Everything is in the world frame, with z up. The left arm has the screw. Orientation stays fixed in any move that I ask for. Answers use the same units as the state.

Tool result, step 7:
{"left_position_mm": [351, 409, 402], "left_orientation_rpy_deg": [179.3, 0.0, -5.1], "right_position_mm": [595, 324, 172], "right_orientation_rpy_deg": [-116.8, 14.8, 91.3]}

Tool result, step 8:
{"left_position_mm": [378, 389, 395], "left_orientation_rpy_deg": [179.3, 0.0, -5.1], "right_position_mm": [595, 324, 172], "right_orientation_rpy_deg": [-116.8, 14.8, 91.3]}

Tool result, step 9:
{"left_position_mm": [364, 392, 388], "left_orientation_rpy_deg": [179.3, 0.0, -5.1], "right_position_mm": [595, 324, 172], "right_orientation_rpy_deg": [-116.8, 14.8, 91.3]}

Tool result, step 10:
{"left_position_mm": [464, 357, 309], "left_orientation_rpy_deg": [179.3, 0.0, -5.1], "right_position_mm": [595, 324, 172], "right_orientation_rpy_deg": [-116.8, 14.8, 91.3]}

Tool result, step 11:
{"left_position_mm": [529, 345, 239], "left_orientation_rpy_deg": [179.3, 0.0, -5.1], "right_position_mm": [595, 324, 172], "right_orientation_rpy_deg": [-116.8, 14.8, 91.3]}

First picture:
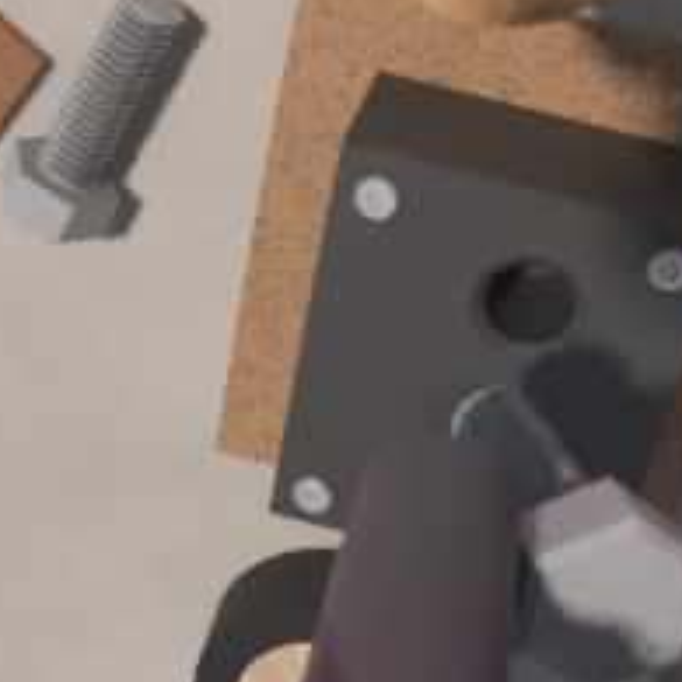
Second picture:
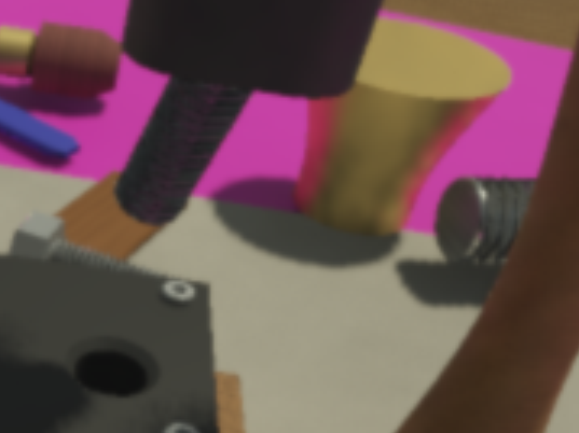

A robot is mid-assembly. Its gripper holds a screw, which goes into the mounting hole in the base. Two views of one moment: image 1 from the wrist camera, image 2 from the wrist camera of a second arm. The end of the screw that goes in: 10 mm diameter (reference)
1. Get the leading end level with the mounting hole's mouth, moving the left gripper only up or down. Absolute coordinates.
[529, 345, 211]
